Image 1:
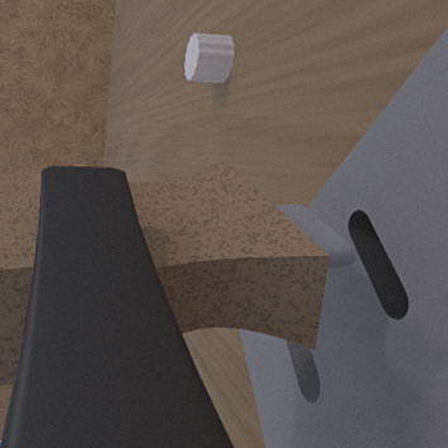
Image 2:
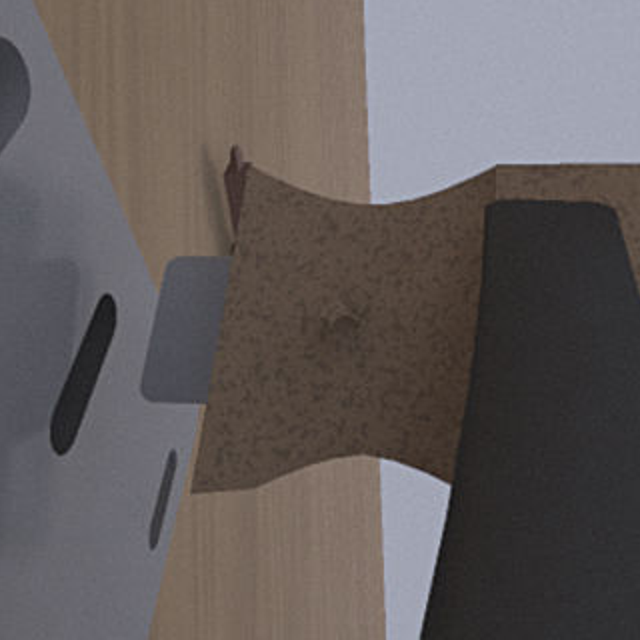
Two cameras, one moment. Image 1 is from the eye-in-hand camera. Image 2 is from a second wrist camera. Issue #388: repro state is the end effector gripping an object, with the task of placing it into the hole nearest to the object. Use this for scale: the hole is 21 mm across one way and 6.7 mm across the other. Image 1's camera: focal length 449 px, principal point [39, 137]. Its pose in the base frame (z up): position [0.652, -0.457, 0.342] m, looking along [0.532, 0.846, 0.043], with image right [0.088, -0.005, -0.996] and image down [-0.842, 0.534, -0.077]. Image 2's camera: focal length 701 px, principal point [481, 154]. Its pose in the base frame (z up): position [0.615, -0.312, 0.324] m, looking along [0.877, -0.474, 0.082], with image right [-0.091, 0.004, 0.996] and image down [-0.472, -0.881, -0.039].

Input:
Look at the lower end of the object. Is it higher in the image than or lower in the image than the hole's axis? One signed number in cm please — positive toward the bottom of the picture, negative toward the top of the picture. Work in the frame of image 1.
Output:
-0.45

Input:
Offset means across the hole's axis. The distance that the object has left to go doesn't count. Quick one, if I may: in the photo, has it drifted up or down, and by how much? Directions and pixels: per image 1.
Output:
Up, 4.5 mm

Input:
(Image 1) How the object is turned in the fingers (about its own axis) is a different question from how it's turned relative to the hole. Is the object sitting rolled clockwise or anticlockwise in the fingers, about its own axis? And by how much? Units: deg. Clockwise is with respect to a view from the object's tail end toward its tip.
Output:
anticlockwise, 24°

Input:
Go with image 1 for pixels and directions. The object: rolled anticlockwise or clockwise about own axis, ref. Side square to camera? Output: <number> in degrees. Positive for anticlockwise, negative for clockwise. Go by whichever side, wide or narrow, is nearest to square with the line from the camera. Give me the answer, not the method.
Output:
-35

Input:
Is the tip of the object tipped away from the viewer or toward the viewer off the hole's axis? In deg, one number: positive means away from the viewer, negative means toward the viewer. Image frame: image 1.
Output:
1

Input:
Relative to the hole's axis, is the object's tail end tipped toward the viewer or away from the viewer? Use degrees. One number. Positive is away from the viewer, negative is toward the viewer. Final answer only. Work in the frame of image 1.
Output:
-1

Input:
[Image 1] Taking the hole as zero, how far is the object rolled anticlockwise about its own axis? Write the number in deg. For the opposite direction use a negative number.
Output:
26

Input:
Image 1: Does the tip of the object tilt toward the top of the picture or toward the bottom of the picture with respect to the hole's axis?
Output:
up

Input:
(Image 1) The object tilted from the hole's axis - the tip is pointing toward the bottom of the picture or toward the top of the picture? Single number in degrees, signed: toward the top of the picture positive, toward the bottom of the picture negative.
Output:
10

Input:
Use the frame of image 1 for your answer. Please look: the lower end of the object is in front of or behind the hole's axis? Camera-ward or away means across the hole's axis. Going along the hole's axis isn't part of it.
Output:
behind

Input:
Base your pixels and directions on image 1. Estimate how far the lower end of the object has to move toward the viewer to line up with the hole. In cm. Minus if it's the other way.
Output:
0.31

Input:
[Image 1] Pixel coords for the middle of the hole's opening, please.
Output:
[375, 260]

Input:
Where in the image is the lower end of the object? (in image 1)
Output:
[323, 232]

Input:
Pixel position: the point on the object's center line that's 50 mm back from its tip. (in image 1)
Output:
[64, 256]

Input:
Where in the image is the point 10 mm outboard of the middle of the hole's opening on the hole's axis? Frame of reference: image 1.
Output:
[319, 256]

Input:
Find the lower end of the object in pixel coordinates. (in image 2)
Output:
[161, 326]

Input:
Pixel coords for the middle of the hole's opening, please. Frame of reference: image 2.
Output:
[87, 368]

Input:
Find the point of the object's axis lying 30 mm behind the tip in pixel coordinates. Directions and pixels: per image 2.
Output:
[392, 330]

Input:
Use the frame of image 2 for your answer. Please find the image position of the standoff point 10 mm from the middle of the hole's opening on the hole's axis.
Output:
[172, 362]

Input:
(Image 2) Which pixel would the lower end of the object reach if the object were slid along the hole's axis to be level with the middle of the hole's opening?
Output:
[101, 329]

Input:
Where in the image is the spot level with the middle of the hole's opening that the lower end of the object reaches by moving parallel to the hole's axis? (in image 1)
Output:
[362, 235]
